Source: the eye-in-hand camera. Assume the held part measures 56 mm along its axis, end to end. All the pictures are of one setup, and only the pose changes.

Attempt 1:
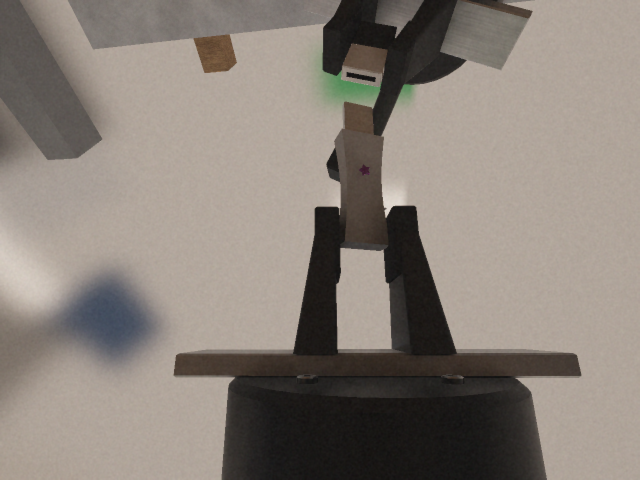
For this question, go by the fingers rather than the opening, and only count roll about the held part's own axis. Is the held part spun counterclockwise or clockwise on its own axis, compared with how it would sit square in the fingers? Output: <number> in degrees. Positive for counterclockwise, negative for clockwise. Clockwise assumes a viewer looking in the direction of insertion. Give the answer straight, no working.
-18.7
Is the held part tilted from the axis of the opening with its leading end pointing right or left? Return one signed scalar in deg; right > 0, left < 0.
-18.4
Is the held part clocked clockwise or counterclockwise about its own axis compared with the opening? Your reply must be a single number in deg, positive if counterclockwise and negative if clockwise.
-18.7
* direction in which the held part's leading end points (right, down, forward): [0.00, -0.96, 0.29]

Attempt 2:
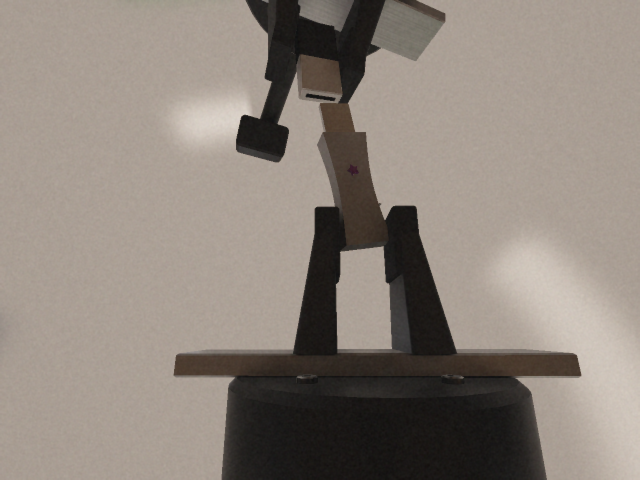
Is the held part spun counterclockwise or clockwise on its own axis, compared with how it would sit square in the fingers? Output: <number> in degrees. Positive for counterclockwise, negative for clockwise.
-16.7
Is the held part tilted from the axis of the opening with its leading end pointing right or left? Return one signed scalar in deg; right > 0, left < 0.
-5.5
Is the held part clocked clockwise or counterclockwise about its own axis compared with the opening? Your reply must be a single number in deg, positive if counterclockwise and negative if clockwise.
2.4
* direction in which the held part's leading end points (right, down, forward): [-0.18, -0.95, 0.25]

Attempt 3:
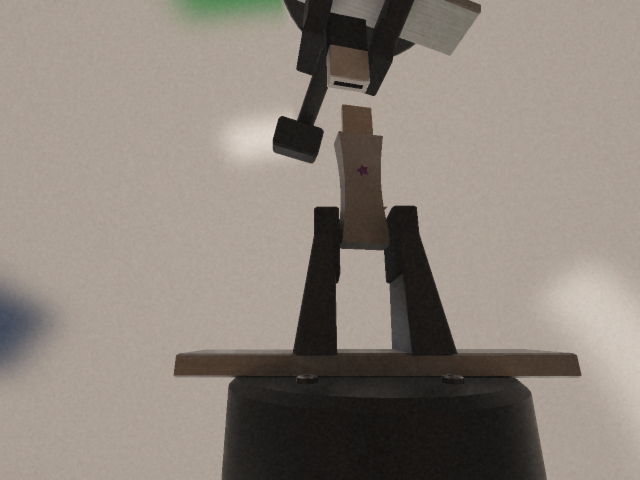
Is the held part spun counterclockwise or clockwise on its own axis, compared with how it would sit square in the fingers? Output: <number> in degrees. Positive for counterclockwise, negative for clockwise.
-12.0
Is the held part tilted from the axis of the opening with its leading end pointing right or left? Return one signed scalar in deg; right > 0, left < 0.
-0.2
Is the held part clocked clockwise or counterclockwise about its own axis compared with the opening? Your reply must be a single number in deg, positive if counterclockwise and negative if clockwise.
1.2
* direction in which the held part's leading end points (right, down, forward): [-0.01, -0.95, 0.31]

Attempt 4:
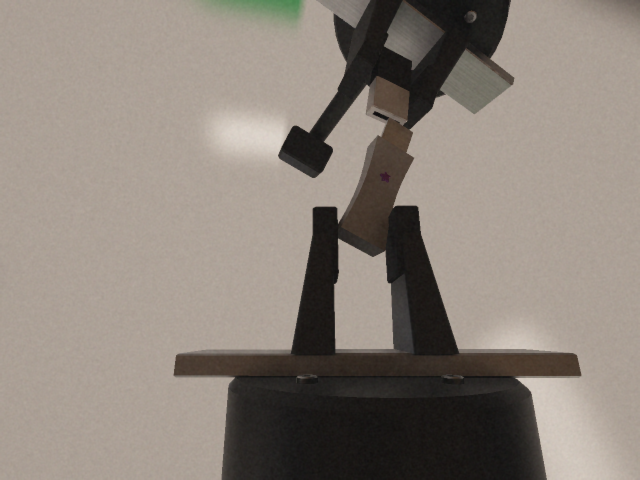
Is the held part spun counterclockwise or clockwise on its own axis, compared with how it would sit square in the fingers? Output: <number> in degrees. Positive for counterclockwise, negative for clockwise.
-23.2
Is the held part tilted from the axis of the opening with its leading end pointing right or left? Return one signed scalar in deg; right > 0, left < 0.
10.6
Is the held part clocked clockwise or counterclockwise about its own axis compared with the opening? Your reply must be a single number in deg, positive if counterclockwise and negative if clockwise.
1.6
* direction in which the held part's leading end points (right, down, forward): [0.36, -0.83, 0.42]

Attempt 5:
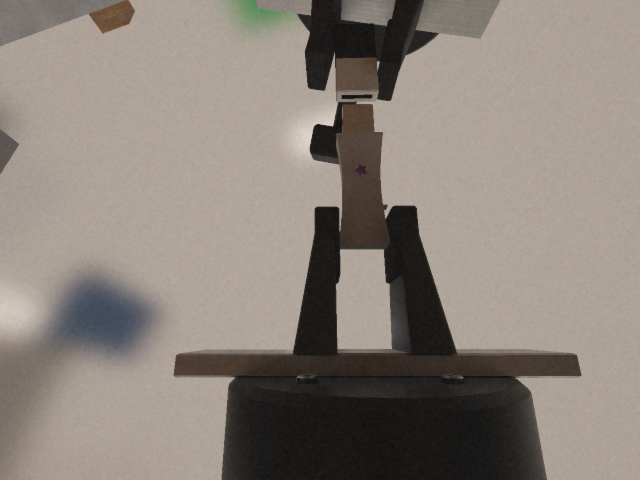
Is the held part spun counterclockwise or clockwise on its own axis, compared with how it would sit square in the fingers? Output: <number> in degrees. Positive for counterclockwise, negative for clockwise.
0.0
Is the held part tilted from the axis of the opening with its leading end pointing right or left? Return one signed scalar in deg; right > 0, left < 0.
0.0
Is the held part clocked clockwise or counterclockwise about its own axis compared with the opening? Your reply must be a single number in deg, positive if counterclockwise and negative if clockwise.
0.0
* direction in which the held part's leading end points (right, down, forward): [0.00, -0.96, 0.29]

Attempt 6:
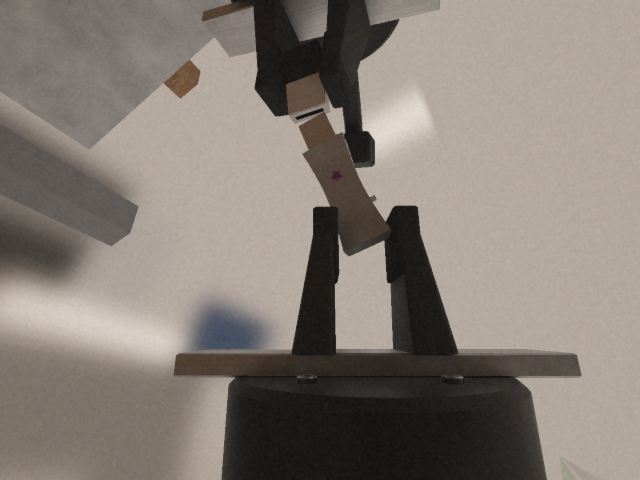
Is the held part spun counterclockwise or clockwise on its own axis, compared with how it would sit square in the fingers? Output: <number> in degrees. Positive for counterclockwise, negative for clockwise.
17.8
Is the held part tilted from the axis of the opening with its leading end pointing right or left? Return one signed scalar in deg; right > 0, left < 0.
-14.6
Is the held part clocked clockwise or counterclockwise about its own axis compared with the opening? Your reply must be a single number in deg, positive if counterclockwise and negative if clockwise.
-1.3
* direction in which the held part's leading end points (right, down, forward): [-0.35, -0.87, 0.36]

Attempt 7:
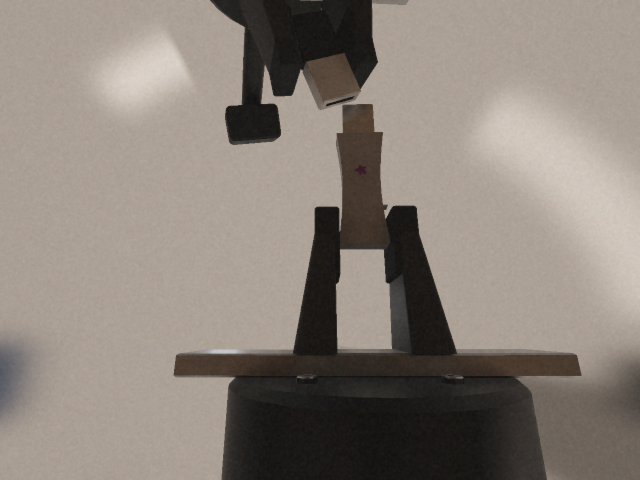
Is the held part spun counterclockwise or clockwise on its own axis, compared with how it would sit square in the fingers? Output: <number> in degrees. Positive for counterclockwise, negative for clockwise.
0.0
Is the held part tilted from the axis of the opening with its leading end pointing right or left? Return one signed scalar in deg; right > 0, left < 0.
17.5
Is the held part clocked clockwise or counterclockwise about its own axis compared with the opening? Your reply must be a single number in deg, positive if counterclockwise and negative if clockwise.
14.8
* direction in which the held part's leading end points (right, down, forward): [0.00, -0.96, 0.29]

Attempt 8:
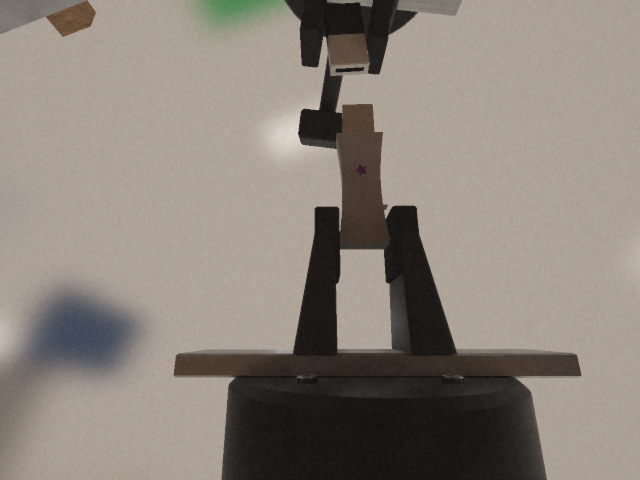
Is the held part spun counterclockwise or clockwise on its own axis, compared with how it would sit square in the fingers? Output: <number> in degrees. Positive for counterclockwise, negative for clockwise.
0.0
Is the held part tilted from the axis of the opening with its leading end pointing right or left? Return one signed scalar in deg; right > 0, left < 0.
4.4
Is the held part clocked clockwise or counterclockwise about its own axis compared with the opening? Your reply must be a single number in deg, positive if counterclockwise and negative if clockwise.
2.0
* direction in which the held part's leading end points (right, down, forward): [0.00, -0.96, 0.29]
